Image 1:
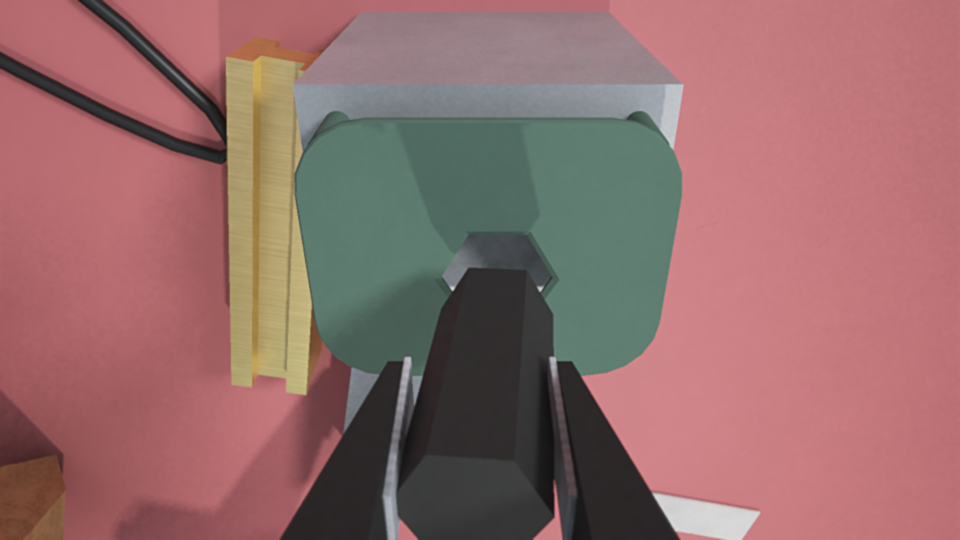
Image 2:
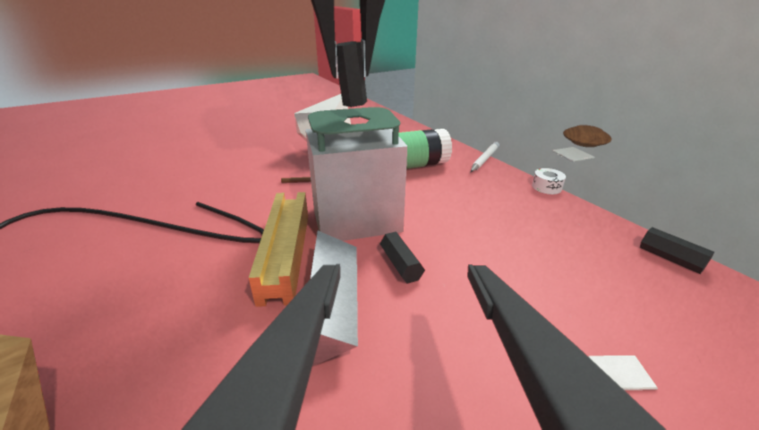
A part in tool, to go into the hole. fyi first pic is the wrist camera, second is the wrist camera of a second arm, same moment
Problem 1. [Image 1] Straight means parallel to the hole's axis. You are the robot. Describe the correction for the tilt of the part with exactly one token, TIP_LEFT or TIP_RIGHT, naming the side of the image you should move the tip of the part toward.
TIP_LEFT

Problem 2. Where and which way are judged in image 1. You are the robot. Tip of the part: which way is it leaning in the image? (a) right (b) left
a

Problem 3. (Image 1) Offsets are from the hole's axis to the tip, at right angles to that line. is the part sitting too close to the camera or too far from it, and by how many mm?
too close to the camera, 1.0 mm

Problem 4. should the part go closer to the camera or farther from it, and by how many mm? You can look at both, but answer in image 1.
farther from the camera, 1.0 mm

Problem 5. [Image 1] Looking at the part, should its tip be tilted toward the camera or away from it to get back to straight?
toward

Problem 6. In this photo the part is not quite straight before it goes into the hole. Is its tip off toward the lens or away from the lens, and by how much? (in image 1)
Away from the lens, 2°
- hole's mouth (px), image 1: [497, 279]
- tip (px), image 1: [496, 311]
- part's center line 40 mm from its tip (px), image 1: [471, 502]
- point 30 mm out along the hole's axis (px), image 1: [501, 388]
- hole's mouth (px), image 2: [356, 119]
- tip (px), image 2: [355, 103]
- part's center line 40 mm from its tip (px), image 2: [347, 45]
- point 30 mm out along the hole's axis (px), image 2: [354, 78]
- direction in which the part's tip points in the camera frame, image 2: [0.10, 0.84, 0.53]
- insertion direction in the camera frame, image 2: [0.00, 0.85, 0.53]
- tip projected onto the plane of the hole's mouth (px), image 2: [355, 119]
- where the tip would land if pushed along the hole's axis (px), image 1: [495, 274]

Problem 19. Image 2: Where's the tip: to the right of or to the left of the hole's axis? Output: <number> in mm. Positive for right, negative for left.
-0.5

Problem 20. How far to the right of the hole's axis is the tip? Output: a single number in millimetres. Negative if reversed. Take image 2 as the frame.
-0.5
